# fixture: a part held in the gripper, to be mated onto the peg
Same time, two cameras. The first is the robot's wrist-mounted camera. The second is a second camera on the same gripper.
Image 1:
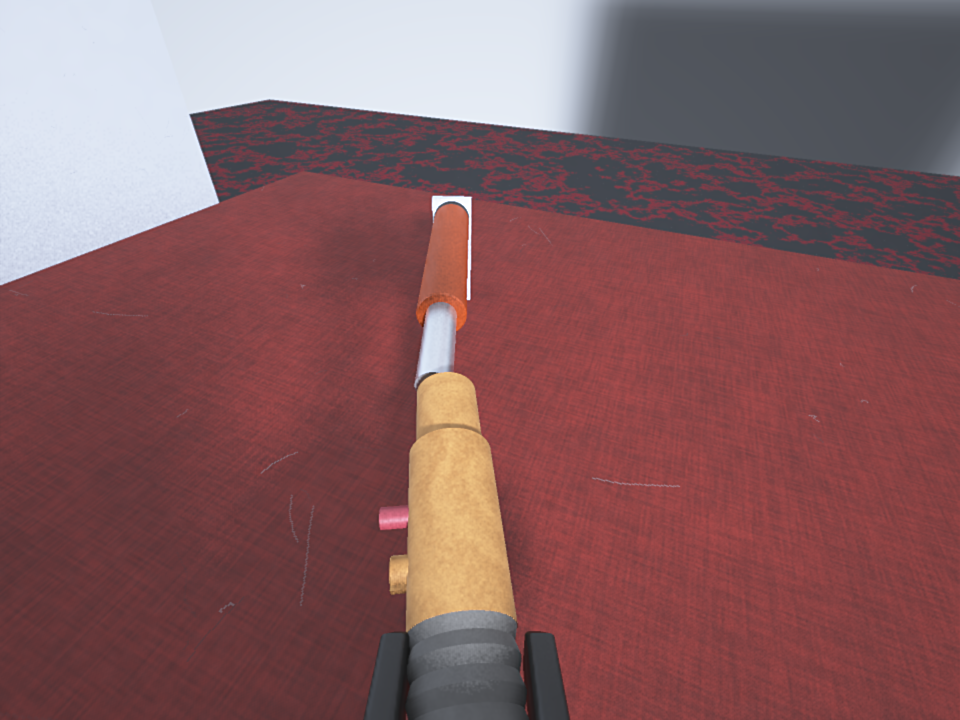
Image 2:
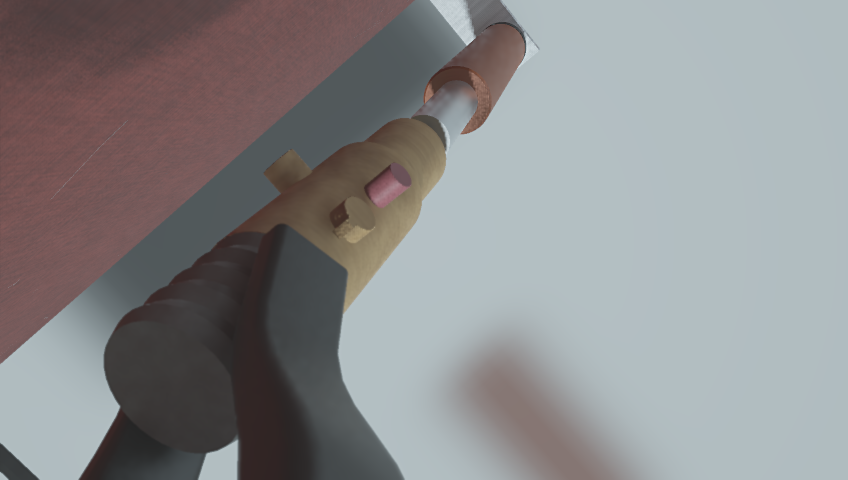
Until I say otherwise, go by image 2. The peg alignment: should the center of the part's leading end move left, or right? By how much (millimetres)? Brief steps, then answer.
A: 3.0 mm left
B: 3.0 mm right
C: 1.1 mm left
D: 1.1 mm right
Leading end at (409, 155), peg at (424, 140)
Gap along the axis ≈ 3.5 mm
Pushed straight on, it lands at (412, 151)
Its miss has a component of 12.1 px left
Scale that way ≈ 4.04 px/mm
Offset = 12.1 / 4.04 = 3.0 mm
Final answer: B

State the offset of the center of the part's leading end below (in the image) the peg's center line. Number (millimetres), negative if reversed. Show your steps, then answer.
Leading end at (409, 155), peg at (424, 140)
Gap along the axis ≈ 3.5 mm
Pushed straight on, it lands at (412, 151)
Its miss has a component of 12.2 px toward the bottom of the picture
Scale that way ≈ 4.01 px/mm
Offset = 12.2 / 4.01 = 3.0 mm
Final answer: +3.0

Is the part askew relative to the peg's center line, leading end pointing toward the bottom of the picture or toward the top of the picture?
up

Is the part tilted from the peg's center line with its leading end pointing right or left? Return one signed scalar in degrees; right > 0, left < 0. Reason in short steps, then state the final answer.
Leading end at (409, 155)
50 mm back along its center line: (318, 244)
If it were straight, that would be at (341, 236)
The difference has a component of 23.9 px left
At about 5.34 px/mm, that's 23.9 / 5.34 = 4.5 mm
Its back end leans asin(4.5 / 50) = 5° that way, so its leading end points right
Final answer: +5
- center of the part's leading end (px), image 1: (446, 393)
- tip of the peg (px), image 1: (433, 386)
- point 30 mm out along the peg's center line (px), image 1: (425, 459)
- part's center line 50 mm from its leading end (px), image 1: (456, 542)
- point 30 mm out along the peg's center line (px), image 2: (392, 179)
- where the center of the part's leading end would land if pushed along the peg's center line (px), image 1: (446, 386)

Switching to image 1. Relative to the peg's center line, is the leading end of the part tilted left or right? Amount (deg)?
left, 6 degrees

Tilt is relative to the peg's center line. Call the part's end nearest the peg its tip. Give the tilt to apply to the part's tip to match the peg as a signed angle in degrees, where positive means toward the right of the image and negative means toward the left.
+6°
